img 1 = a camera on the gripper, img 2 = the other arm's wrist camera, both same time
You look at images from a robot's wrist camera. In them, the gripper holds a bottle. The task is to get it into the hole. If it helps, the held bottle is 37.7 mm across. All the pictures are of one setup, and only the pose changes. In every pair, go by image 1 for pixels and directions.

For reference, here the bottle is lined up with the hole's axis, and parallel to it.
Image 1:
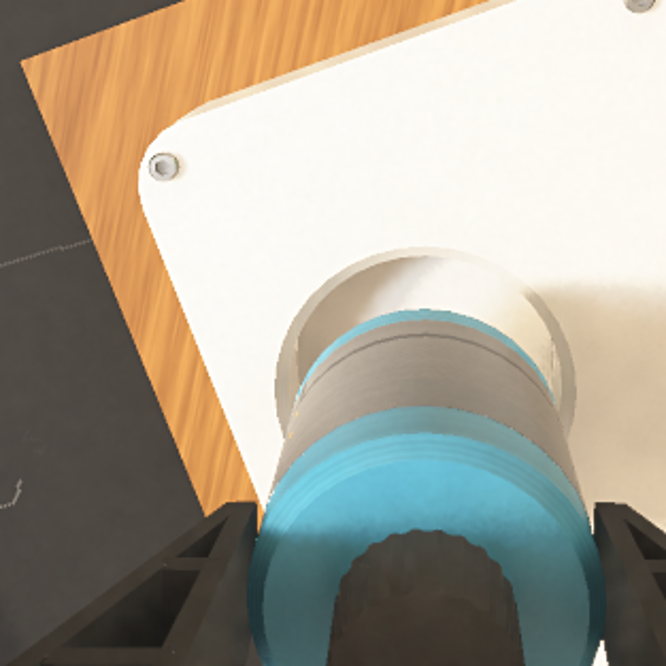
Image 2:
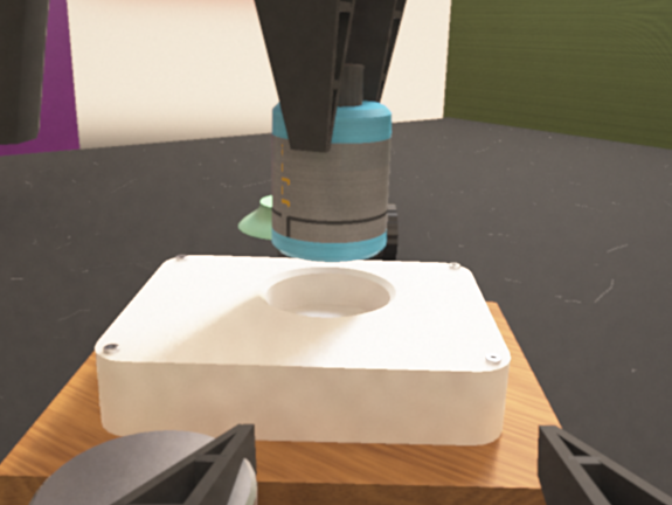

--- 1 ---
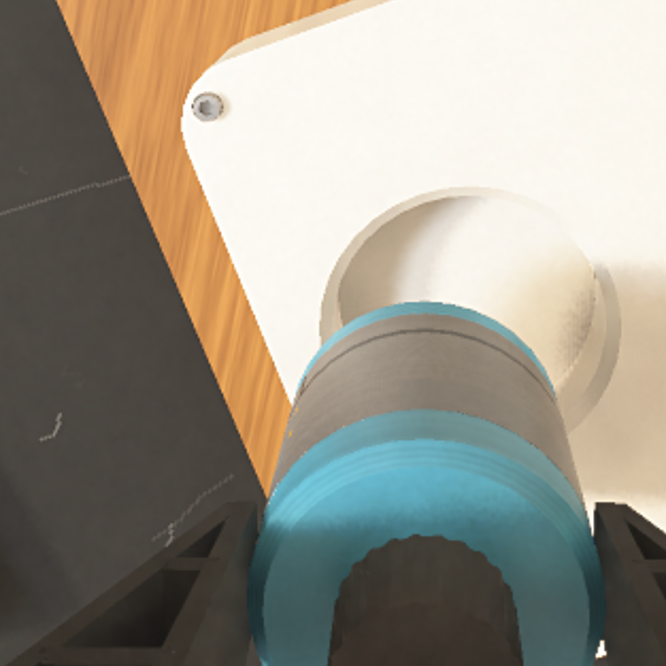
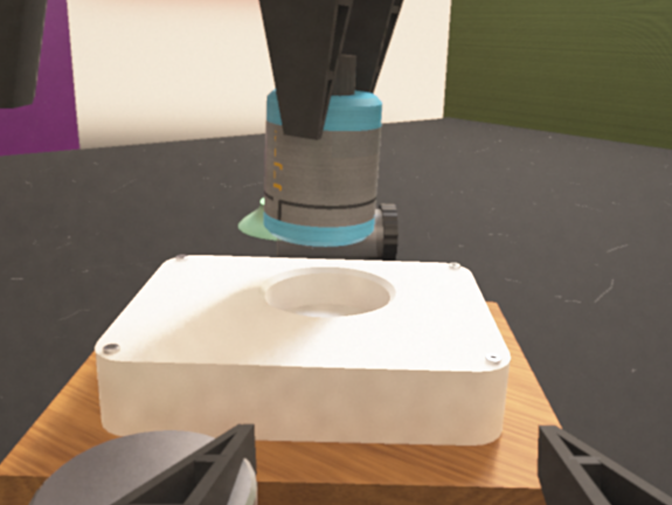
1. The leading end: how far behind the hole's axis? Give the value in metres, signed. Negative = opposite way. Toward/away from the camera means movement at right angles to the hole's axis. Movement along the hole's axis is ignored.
0.0062

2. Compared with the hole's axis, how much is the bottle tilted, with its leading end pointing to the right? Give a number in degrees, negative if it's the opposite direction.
-0.1

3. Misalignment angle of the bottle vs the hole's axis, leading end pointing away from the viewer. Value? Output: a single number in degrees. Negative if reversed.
1.7

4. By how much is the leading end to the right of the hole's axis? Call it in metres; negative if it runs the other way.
-0.0071

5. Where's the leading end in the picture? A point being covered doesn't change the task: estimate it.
(425, 423)

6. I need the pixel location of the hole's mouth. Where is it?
(469, 331)

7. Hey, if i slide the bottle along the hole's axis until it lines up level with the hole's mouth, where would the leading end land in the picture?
(425, 370)

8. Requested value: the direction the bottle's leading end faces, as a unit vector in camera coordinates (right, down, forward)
[0.04, -0.21, 0.98]

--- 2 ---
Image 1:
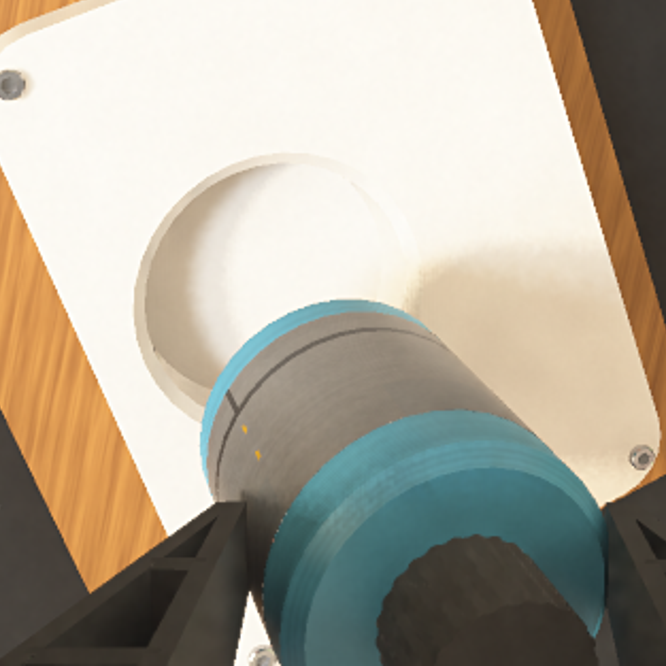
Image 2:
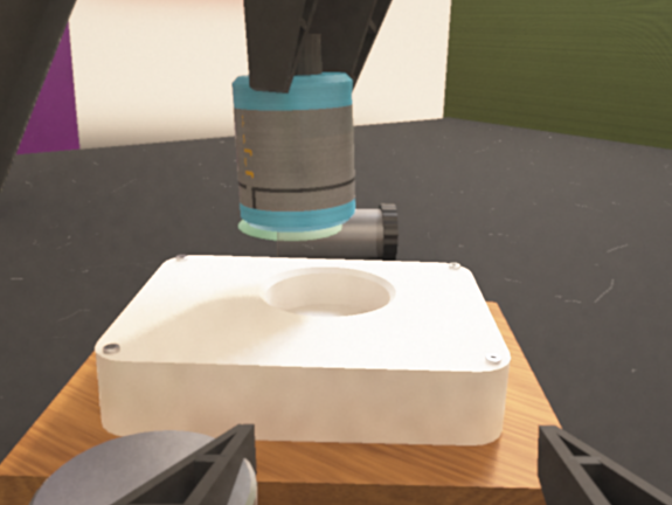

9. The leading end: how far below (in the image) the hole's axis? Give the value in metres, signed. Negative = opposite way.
0.0108

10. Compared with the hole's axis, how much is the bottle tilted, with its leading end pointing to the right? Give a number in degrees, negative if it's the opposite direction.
-0.2

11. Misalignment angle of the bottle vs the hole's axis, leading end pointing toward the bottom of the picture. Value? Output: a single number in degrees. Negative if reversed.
-3.3

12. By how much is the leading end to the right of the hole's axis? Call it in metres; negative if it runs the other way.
0.0006

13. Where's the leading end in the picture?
(330, 421)

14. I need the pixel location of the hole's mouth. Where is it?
(283, 298)

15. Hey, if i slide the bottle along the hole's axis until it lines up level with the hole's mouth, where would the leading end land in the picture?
(287, 364)

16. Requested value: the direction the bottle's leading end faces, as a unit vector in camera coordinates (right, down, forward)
[-0.32, -0.23, 0.92]

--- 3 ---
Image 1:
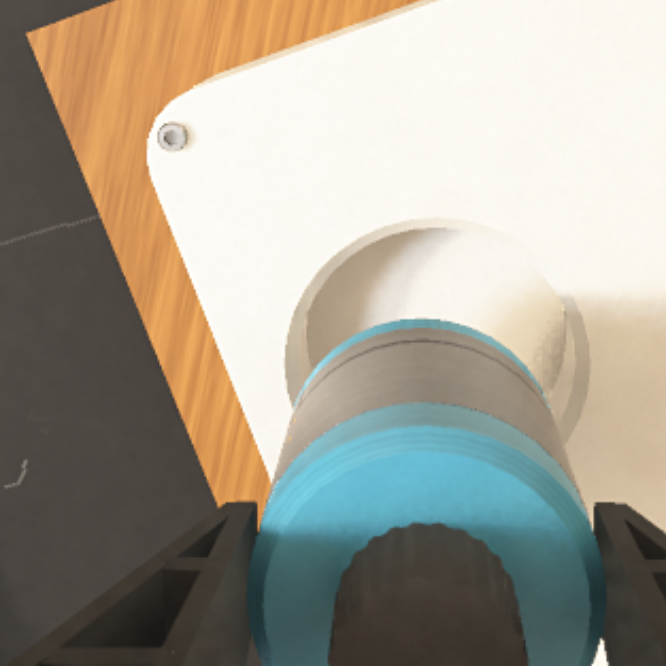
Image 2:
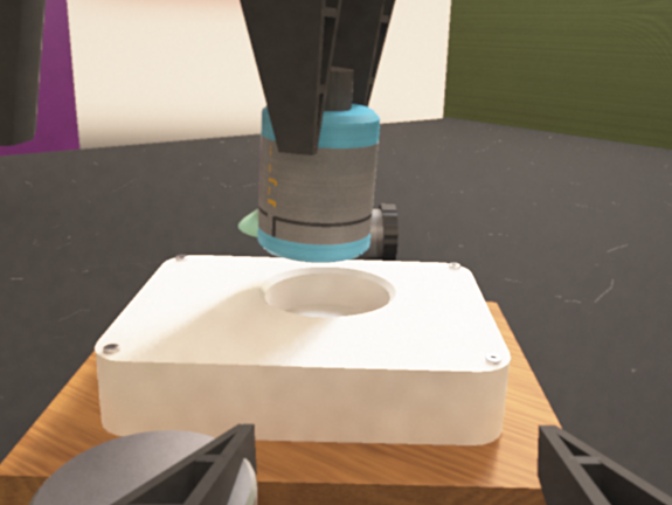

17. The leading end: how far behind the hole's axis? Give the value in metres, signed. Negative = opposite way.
0.0064

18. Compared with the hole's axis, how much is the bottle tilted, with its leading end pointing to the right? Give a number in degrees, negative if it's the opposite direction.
-0.7

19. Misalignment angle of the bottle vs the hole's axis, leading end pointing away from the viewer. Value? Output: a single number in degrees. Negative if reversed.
2.7

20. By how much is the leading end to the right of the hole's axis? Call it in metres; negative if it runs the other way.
-0.0024

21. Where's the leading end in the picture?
(421, 444)

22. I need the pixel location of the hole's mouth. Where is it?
(436, 366)

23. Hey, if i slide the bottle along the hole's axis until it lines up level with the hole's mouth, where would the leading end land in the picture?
(421, 406)

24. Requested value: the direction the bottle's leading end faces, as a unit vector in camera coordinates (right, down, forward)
[0.03, -0.12, 0.99]

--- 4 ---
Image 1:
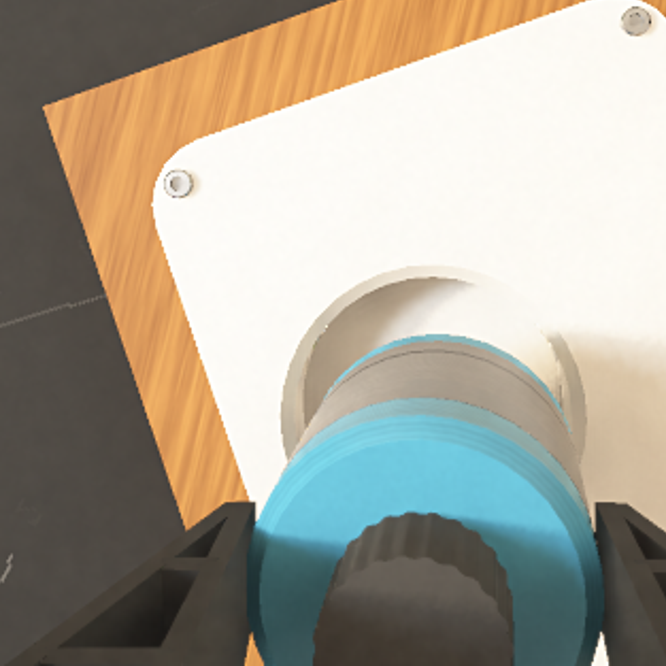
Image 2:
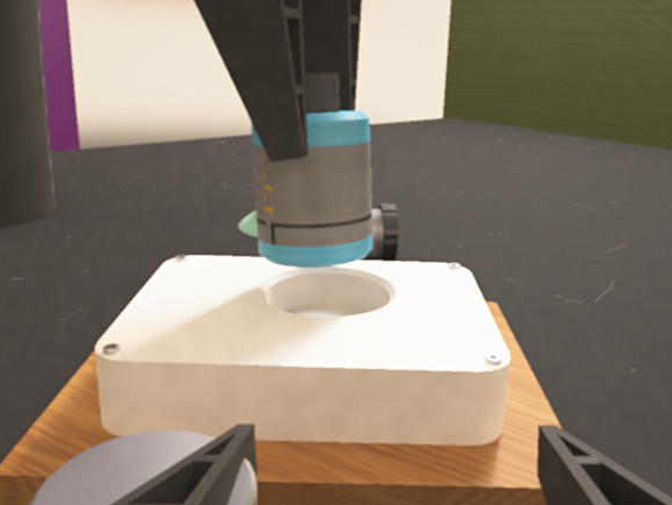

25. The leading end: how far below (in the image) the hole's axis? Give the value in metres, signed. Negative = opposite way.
0.0041

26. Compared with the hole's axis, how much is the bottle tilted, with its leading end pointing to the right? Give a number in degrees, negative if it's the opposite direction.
3.3

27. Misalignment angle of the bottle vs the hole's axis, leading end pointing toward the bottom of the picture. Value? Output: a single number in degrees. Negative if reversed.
-5.0

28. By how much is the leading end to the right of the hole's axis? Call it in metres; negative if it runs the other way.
0.0011

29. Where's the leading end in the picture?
(441, 462)

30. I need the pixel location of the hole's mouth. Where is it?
(432, 418)

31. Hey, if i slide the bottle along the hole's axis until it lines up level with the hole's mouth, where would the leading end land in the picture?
(439, 445)

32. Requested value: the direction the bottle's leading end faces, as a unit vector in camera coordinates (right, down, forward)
[0.10, -0.05, 0.99]
